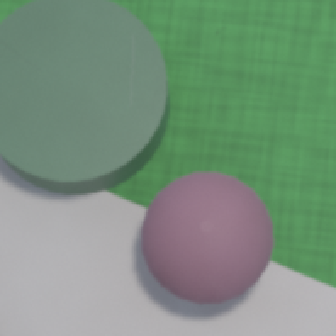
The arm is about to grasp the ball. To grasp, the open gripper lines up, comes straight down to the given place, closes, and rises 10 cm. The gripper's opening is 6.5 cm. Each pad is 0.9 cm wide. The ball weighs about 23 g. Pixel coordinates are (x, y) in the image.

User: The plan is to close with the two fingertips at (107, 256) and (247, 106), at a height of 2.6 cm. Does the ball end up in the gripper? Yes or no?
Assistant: No
